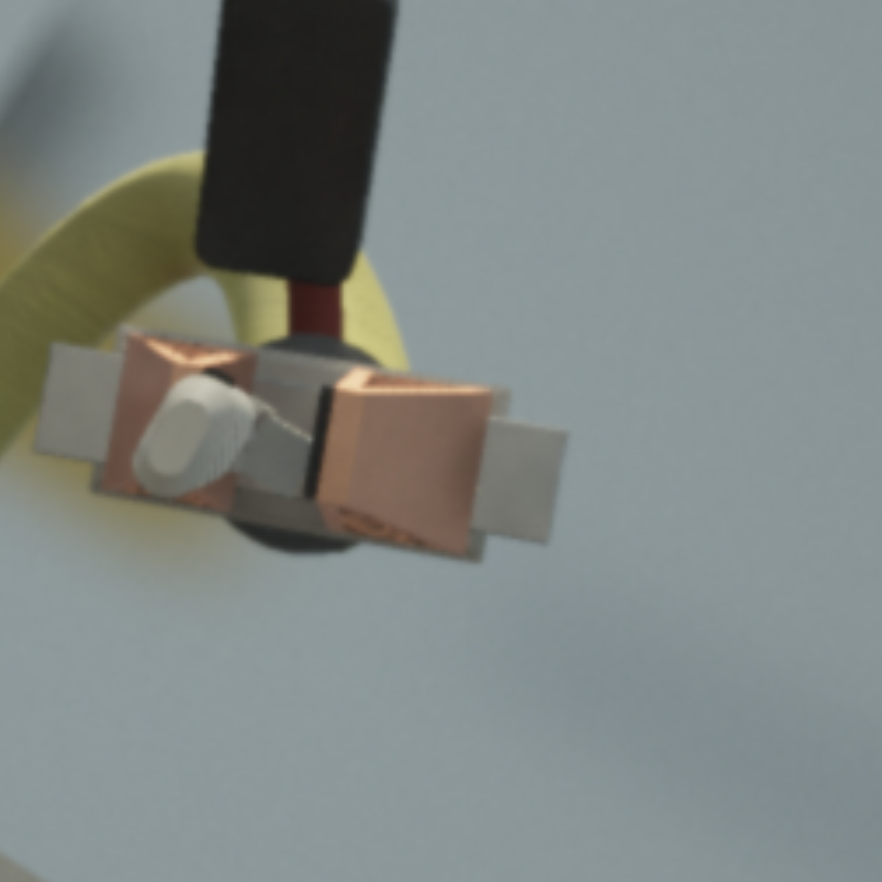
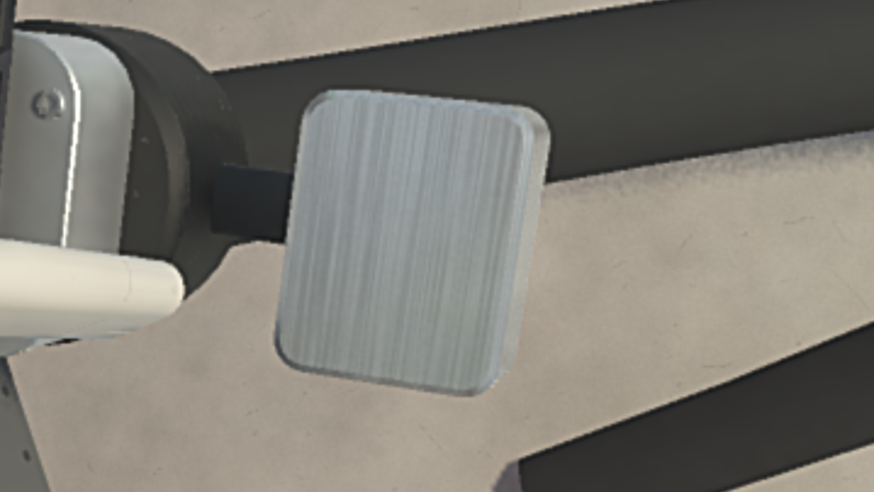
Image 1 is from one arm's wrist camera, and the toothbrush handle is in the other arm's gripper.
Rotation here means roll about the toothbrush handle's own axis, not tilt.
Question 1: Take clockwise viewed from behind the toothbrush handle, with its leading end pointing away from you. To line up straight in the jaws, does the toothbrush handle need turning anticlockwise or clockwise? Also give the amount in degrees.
21° clockwise

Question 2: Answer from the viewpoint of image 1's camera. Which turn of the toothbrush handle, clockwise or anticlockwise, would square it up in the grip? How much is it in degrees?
21° anticlockwise

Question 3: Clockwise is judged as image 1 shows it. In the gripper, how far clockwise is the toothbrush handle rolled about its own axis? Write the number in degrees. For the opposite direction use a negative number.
21

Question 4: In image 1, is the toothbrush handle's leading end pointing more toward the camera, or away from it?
Toward

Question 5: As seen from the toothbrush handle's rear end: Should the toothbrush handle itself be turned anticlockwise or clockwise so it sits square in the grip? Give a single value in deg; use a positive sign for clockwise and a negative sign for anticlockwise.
21
